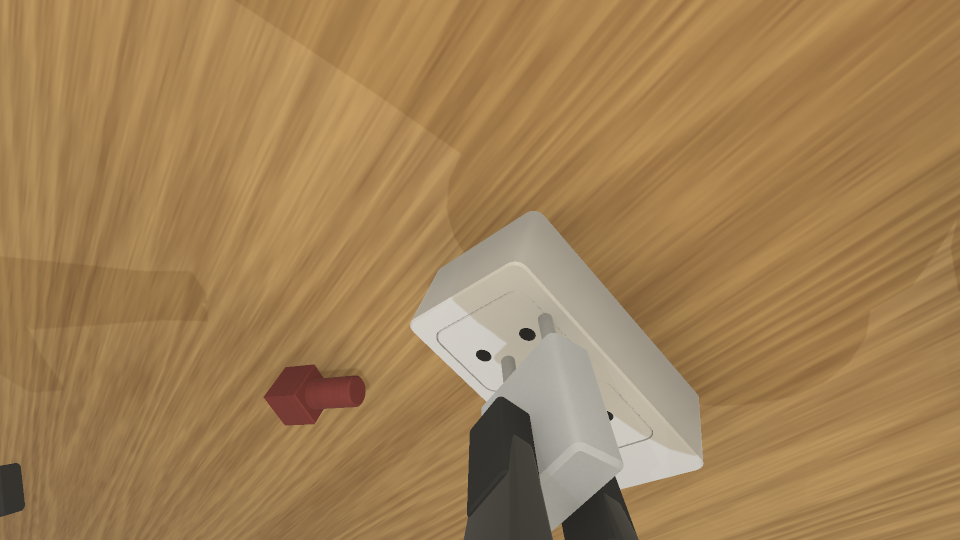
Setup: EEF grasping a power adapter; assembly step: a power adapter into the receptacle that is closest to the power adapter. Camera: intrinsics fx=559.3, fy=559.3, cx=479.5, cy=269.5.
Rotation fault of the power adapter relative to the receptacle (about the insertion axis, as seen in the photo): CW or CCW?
CCW
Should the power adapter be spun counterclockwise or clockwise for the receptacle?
Clockwise
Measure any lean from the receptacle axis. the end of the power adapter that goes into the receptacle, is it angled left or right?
left
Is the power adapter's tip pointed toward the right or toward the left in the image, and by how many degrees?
Toward the left, 15.0°
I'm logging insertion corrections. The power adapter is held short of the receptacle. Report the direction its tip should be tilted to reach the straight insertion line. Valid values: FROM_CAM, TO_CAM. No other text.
TO_CAM
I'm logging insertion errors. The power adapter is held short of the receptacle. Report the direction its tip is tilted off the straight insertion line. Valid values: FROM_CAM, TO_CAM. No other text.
FROM_CAM
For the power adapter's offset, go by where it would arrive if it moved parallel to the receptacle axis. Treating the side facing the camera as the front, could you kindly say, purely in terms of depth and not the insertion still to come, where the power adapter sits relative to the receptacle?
In front of it
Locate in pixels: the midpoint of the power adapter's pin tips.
x=525, y=339
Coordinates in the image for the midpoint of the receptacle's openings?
x=504, y=345
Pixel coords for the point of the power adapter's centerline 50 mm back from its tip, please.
x=548, y=472
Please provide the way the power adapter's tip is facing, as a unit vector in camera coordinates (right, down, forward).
[-0.03, -0.50, 0.86]
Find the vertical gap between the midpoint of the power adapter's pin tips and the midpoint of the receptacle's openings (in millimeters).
3.0 mm
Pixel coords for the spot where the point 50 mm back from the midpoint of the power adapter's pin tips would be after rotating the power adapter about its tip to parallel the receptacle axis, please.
x=486, y=481
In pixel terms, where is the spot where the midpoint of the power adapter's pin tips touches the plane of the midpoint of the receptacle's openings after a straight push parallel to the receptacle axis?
x=527, y=333
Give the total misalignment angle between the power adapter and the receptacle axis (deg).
17.7°
